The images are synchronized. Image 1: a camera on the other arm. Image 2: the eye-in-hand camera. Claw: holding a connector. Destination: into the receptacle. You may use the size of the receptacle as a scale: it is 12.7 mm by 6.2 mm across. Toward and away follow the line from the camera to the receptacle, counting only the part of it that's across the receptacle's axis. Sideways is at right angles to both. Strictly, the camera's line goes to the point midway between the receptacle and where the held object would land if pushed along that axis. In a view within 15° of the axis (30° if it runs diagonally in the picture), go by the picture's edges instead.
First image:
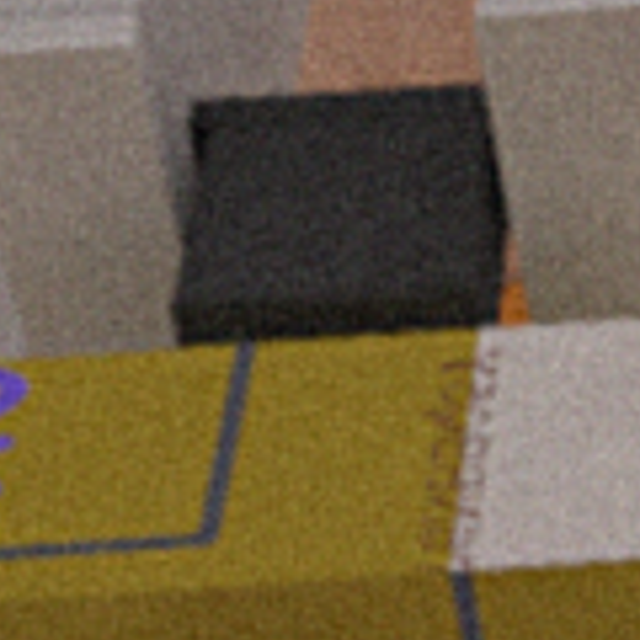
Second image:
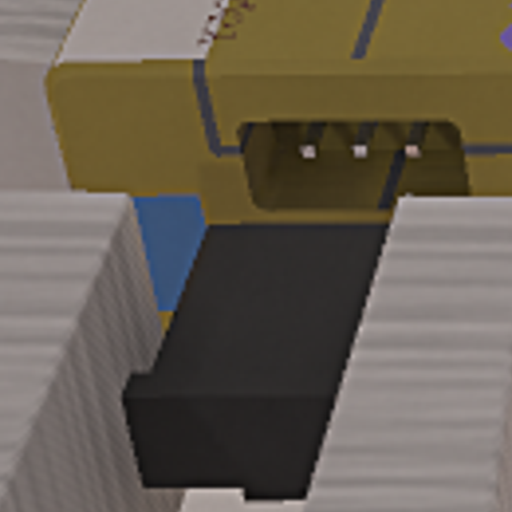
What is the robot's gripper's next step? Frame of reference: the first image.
It's lined up and straight, so guide it straight in.
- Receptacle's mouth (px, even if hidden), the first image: (309, 481)
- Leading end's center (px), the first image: (332, 353)
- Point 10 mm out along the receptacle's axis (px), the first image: (334, 339)
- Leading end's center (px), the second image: (323, 261)
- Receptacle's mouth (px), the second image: (355, 166)
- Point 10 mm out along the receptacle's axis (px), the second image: (320, 270)
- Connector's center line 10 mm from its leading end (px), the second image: (286, 373)
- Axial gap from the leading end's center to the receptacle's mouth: 9 mm
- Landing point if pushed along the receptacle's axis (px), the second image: (355, 167)
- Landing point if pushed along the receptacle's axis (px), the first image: (310, 482)
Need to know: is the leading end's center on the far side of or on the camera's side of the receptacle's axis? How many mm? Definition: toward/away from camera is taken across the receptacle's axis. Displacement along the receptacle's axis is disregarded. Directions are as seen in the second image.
0 mm
